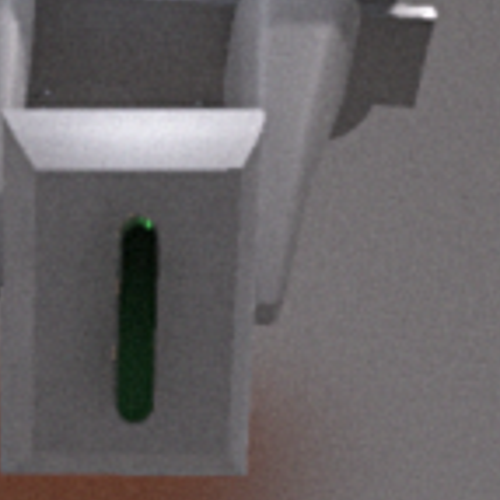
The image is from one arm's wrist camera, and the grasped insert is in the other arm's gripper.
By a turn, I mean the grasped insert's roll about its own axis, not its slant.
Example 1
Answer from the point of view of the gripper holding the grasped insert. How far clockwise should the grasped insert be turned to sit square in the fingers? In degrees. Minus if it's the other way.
-4
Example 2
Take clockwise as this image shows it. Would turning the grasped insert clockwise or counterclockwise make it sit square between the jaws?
Clockwise
